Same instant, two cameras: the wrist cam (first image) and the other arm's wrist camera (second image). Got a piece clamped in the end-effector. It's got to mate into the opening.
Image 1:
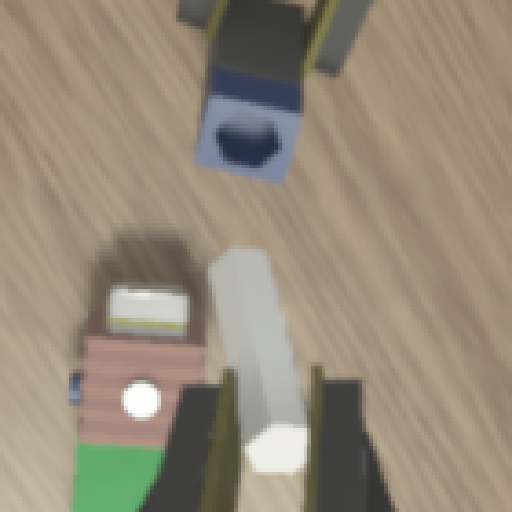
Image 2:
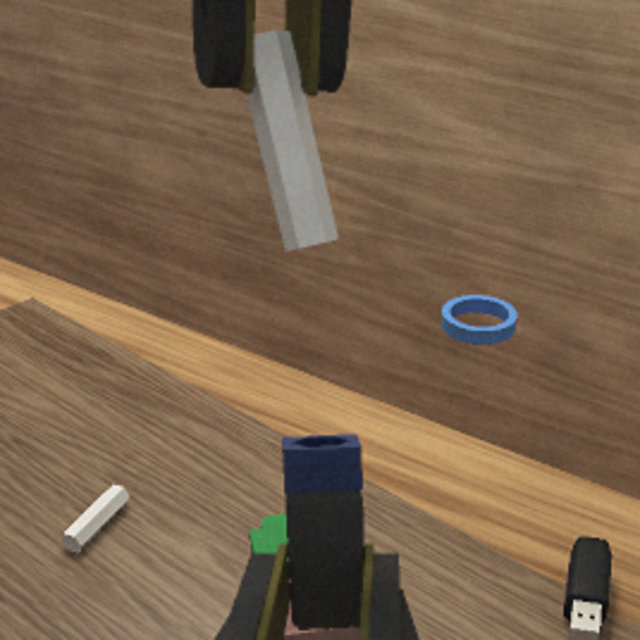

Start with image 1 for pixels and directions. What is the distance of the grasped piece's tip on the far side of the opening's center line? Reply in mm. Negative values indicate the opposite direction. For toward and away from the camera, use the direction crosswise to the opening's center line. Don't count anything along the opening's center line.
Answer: -1.6
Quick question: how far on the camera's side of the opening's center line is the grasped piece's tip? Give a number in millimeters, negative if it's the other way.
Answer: 1.6
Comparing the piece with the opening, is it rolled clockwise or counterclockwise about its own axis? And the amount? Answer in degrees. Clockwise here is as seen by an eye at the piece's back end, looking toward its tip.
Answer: 1° clockwise
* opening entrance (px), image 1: [248, 140]
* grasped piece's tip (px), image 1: [241, 271]
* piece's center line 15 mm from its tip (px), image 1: [262, 364]
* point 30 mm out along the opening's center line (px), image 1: [237, 288]
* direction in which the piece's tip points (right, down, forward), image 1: [-0.19, -0.71, 0.68]
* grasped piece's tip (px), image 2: [312, 245]
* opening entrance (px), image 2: [320, 441]
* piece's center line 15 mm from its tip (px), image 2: [285, 135]
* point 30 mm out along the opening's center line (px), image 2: [311, 236]
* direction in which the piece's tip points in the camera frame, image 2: [0.22, 0.92, 0.32]
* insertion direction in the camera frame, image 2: [0.02, 0.95, 0.32]
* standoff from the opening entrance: 28.8 mm
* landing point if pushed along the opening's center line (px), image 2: [321, 443]
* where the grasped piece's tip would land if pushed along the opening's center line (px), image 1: [251, 130]
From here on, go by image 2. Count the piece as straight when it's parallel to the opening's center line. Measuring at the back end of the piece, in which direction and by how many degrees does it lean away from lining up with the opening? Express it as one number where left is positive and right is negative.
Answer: +12°
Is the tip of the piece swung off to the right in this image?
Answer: Yes.
